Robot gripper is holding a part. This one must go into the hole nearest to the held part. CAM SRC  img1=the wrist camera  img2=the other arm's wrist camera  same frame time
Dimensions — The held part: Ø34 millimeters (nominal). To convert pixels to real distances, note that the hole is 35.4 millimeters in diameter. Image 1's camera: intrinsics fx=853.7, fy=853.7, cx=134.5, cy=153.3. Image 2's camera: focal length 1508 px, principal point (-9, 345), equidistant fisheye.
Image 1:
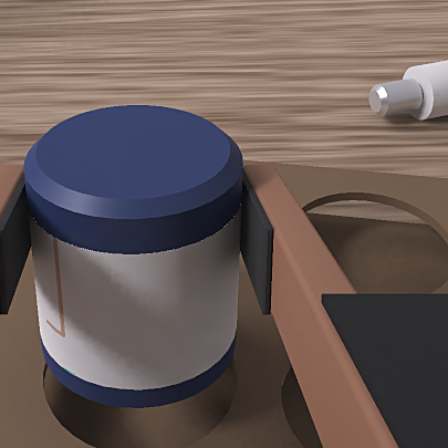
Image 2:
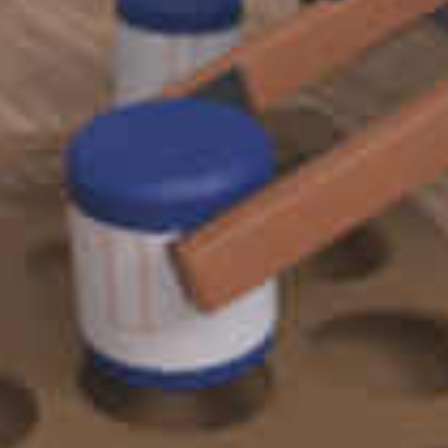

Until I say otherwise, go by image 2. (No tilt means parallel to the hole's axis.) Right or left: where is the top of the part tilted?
left
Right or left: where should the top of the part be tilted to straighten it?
right
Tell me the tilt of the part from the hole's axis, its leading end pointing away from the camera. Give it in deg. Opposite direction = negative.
4
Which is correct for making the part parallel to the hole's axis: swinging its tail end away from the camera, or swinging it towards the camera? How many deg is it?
away, 4°
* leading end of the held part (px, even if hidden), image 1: (138, 344)
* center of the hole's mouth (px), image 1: (139, 372)
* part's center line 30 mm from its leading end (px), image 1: (134, 201)
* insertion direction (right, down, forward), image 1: [0.01, 0.82, 0.58]
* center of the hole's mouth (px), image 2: (176, 378)
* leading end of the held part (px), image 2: (179, 341)
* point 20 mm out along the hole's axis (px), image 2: (180, 279)
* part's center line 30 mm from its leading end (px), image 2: (170, 191)
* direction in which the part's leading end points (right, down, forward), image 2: [0.12, 0.82, 0.56]
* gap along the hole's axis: 7.6 mm
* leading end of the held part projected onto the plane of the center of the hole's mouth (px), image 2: (177, 378)
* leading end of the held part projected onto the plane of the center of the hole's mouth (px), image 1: (139, 373)
